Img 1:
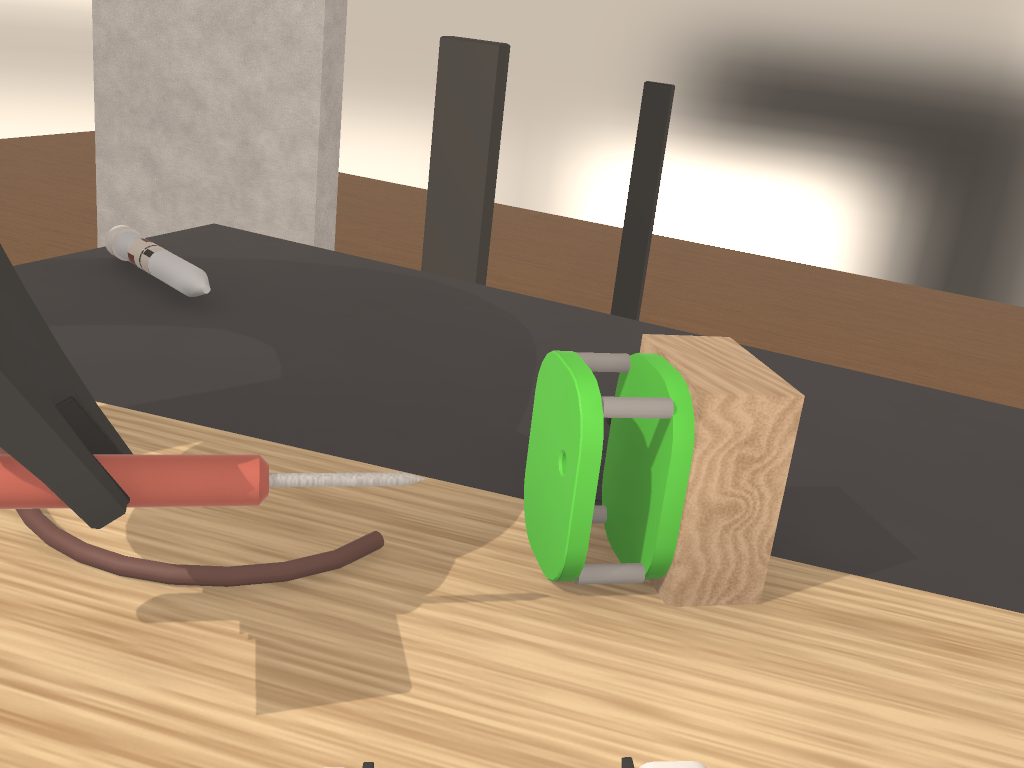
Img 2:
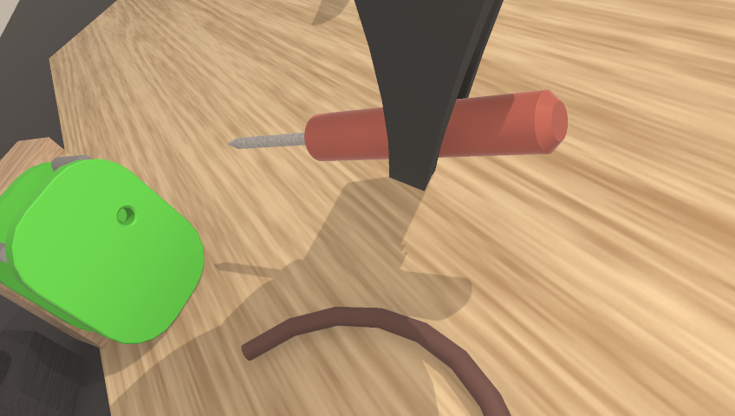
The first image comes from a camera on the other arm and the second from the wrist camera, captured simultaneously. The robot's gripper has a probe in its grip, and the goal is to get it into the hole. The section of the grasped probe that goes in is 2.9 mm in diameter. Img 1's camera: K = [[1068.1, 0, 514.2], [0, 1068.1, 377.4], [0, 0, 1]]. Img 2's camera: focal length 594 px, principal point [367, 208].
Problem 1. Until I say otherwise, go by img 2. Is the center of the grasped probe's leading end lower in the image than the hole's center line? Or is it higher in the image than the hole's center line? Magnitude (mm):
higher, 20 mm

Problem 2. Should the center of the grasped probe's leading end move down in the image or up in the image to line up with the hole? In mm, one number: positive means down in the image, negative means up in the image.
20

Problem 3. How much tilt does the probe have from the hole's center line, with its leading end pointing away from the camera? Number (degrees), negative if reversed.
0

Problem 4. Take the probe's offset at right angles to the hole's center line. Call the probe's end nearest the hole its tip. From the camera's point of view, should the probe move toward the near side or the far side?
Toward the near side.

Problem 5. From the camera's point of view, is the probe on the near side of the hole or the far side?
The far side.

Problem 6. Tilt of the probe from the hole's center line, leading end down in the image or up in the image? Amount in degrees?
0 degrees
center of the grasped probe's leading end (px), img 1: [424, 479]
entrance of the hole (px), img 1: [562, 463]
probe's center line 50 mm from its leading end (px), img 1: [183, 480]
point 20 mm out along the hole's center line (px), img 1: [483, 462]
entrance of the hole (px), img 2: [127, 216]
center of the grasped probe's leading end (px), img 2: [228, 144]
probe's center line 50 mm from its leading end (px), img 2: [372, 134]
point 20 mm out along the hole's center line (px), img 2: [163, 218]
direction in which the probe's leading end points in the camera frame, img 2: [-0.76, -0.03, 0.65]
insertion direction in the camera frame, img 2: [-0.76, -0.02, 0.65]
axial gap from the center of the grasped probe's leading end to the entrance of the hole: 38 mm
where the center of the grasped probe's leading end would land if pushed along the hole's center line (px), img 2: [153, 149]
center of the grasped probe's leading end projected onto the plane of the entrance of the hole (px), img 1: [590, 478]
